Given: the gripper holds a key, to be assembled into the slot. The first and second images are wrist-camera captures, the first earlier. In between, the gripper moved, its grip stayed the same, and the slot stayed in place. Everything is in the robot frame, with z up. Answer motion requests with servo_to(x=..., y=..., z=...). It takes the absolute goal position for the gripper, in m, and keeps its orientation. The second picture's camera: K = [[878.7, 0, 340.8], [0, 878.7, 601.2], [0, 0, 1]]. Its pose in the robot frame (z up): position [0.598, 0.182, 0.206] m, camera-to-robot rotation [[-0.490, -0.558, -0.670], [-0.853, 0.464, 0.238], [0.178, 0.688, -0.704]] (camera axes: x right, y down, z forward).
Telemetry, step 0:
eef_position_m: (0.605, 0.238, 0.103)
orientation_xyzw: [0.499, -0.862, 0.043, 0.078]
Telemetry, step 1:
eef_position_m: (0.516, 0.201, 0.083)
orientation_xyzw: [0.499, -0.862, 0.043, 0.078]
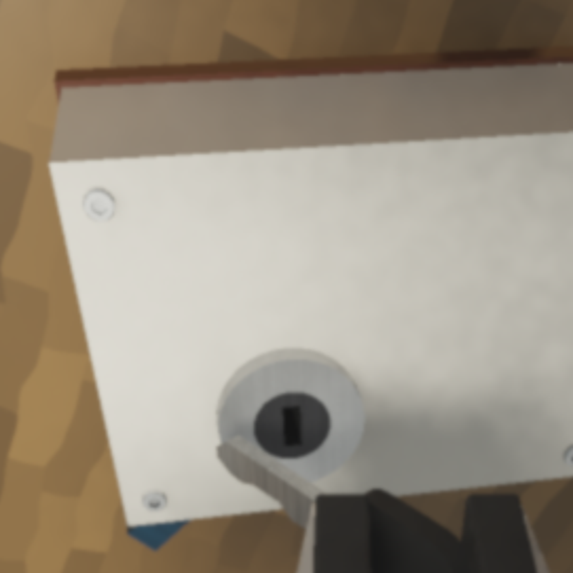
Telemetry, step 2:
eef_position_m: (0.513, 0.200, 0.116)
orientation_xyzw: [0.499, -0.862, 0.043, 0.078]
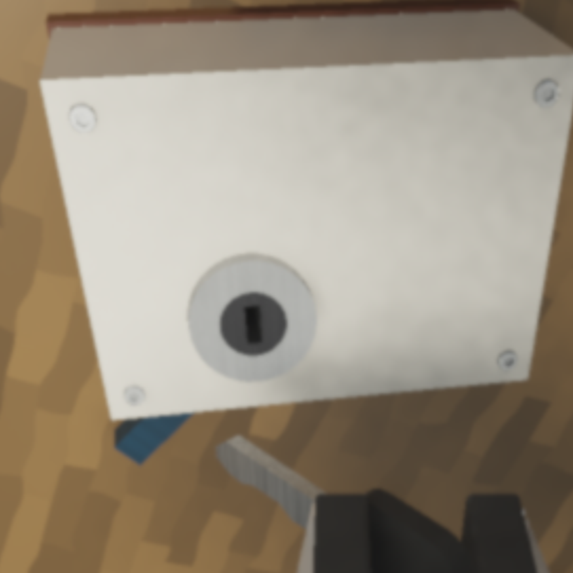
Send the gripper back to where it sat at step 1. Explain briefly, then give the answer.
Now at (0.513, 0.200, 0.116)
Move by (0.003, 0.001, -0.033)
x: 0.513 + 0.003 = 0.516
y: 0.200 + 0.001 = 0.201
z: 0.116 - 0.033 = 0.083
Final answer: servo_to(x=0.516, y=0.201, z=0.083)
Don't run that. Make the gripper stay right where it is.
servo_to(x=0.513, y=0.200, z=0.116)
